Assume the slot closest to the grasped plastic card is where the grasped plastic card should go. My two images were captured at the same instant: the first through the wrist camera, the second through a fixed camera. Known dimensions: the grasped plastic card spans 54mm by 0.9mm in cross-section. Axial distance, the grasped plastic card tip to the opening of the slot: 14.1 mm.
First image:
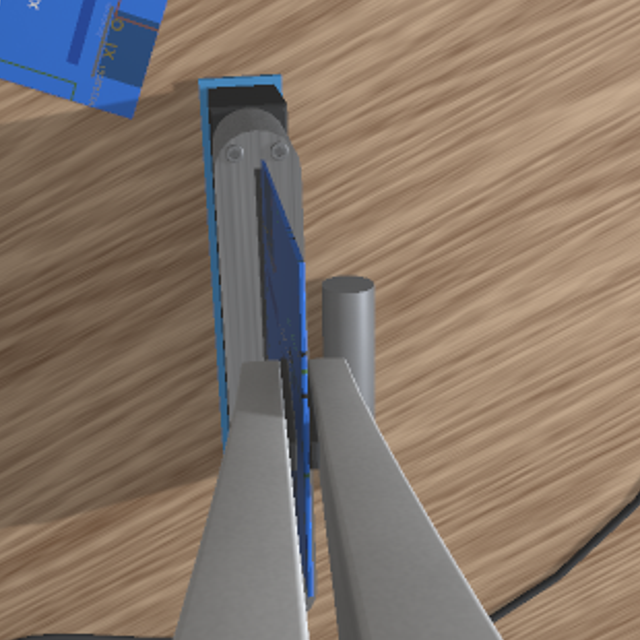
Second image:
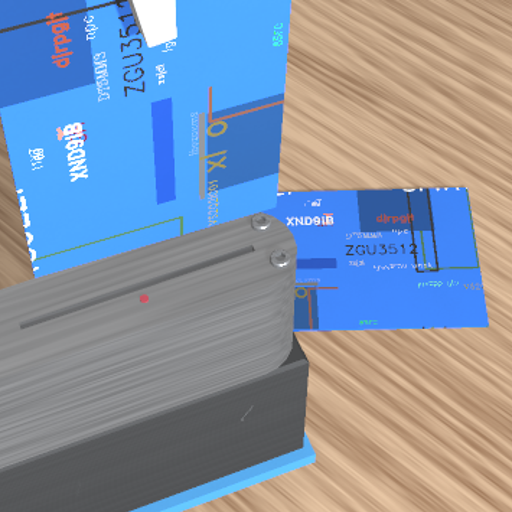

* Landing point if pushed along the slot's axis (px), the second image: (161, 279)
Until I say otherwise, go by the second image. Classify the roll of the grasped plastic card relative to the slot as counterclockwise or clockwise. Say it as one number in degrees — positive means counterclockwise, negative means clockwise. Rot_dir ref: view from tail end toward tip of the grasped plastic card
-1
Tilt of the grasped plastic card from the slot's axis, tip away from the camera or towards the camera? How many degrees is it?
1° towards
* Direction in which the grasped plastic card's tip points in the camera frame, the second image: [0.01, 0.55, 0.84]
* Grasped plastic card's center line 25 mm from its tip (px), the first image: (274, 302)
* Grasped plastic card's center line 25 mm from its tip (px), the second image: (152, 161)
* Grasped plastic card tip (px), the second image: (157, 240)
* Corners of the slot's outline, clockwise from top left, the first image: (254, 170), (261, 169), (271, 365), (264, 366)
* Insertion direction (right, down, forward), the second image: [0.04, 0.53, 0.85]
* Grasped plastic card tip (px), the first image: (266, 268)
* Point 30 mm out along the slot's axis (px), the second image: (126, 200)
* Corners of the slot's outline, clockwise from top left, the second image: (20, 322), (250, 245), (253, 251), (23, 328)
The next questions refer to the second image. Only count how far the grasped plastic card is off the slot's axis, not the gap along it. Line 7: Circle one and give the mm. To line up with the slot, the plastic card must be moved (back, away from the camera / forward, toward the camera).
Forward, toward the camera, 1 mm
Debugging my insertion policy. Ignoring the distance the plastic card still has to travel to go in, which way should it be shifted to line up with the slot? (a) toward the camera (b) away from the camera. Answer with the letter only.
a
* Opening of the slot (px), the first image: (262, 271)
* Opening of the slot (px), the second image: (138, 286)
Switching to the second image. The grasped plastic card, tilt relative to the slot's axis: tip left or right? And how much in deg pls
2° left
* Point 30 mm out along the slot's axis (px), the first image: (271, 314)
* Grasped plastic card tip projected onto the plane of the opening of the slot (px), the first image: (262, 251)
